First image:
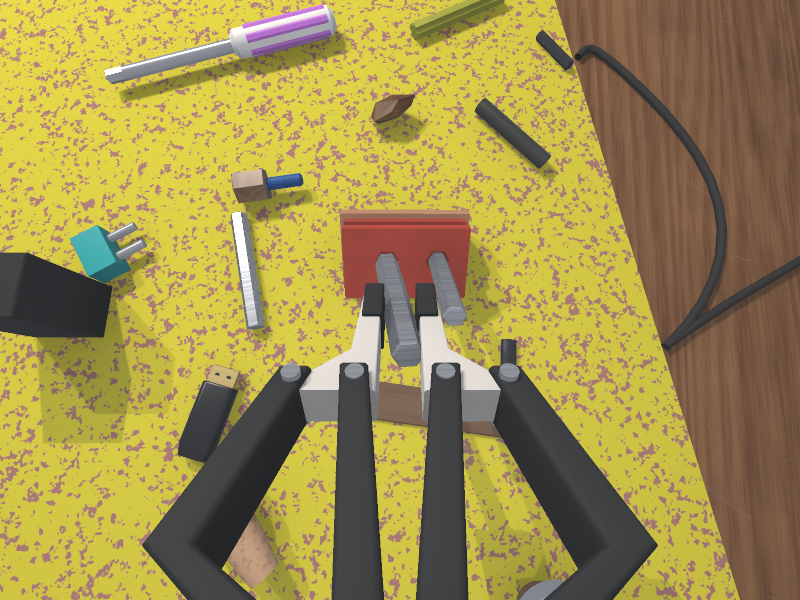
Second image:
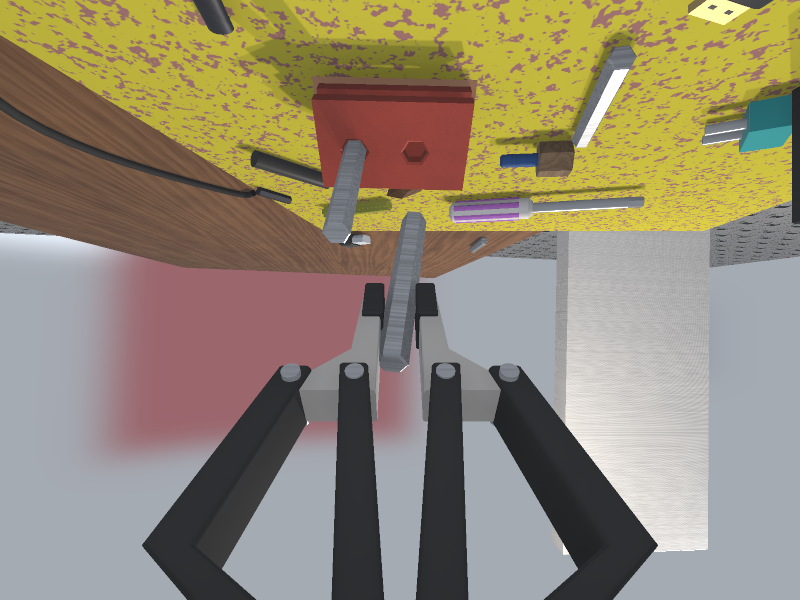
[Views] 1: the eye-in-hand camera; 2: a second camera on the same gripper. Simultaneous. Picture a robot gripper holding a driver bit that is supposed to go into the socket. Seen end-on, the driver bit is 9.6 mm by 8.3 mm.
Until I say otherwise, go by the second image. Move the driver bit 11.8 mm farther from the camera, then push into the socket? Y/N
No. That move goes the wrong way. Swing the driver bit's back end 5° right, pivoting on its tip. Move the driver bit 11.8 mm closer to the camera. Then guide it straight in.
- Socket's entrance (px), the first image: (387, 261)
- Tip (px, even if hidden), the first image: (386, 262)
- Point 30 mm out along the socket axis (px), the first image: (387, 287)
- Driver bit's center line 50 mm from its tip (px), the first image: (400, 322)
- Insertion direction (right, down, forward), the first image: [-0.03, -0.46, 0.89]
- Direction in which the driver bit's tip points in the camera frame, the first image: [-0.12, -0.46, 0.88]
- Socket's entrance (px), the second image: (414, 153)
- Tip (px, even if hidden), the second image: (414, 220)
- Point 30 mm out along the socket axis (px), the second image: (414, 192)
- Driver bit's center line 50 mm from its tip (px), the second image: (399, 317)
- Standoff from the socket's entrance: 30.6 mm
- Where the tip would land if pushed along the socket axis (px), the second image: (414, 178)
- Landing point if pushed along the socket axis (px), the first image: (386, 239)

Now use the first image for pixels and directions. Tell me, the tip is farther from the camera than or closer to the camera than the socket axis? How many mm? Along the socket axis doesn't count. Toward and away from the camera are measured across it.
Closer, 11.8 mm
